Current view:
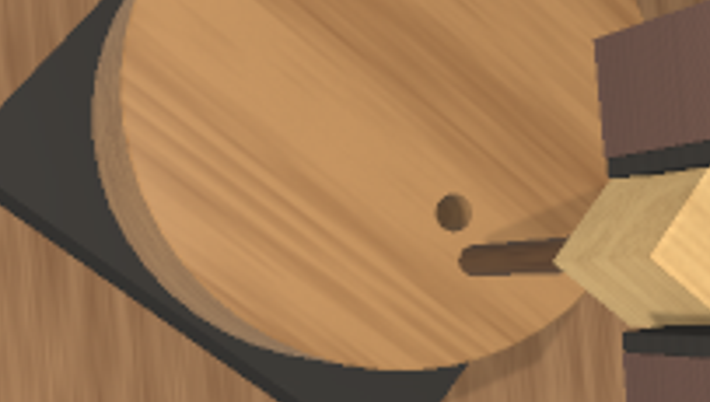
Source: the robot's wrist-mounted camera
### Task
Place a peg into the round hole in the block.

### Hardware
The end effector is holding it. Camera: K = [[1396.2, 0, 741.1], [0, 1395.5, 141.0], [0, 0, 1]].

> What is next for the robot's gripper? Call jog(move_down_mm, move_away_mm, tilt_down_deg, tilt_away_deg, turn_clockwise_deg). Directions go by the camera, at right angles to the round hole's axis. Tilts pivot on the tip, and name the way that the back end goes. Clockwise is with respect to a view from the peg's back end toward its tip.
jog(-6.7, -1.0, 0, -1, 0)
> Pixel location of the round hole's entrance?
(453, 212)
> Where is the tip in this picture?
(473, 260)
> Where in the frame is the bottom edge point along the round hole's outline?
(455, 231)
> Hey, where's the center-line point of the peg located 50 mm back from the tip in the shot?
(643, 250)
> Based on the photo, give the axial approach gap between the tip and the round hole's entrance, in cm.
0.35 cm
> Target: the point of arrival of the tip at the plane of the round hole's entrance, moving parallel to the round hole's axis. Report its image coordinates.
(465, 261)
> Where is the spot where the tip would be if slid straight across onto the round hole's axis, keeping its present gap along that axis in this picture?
(462, 211)
